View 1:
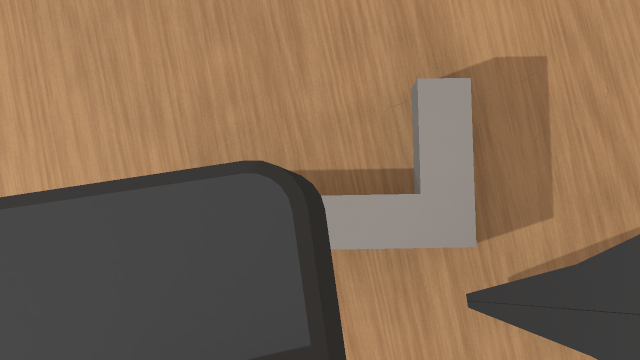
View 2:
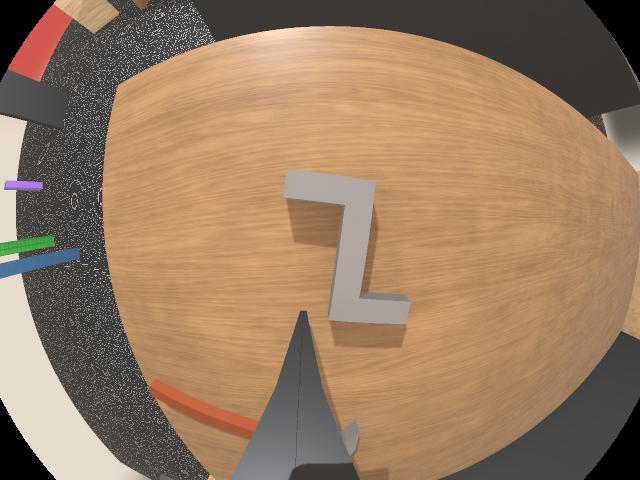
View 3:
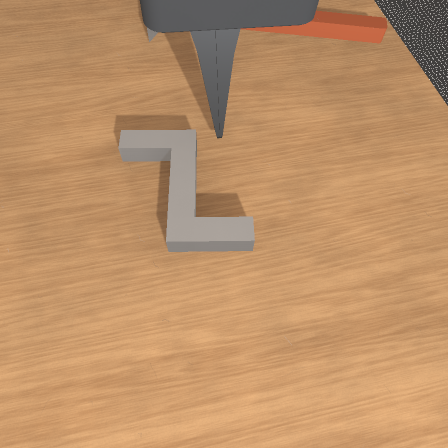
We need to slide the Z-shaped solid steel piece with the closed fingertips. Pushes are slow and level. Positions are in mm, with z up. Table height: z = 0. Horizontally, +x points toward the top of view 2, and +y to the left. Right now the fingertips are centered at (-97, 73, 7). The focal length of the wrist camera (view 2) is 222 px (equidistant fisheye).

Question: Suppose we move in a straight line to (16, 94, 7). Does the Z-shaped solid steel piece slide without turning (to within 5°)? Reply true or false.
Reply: true
